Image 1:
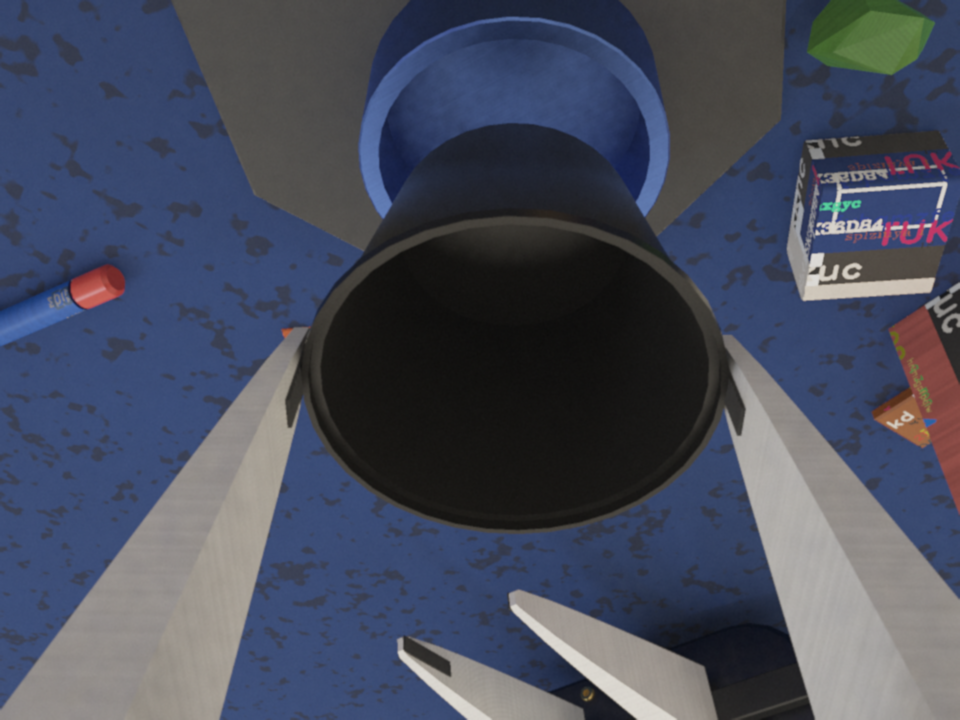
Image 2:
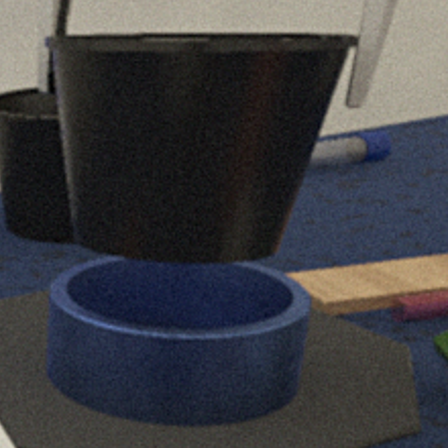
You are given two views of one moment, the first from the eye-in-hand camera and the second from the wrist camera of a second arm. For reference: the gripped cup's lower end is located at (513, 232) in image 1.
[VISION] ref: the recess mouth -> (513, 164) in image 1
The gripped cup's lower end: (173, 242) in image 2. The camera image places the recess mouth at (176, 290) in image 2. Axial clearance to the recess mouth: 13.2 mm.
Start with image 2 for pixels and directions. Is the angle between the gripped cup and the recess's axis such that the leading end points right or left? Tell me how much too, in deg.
Left, 1°

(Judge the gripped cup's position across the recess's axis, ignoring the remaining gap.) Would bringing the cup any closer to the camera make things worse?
Yes

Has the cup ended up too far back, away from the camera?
No

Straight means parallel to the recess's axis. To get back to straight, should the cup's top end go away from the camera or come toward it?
Toward
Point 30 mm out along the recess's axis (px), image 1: (514, 269)
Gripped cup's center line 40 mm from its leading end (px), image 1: (513, 377)
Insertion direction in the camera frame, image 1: [0.02, -0.72, 0.69]
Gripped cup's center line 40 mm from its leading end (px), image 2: (194, 57)
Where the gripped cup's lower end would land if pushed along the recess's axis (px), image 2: (168, 297)
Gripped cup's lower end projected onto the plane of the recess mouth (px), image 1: (513, 189)

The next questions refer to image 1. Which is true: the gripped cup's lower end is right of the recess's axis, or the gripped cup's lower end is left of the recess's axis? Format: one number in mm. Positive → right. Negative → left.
-0.2
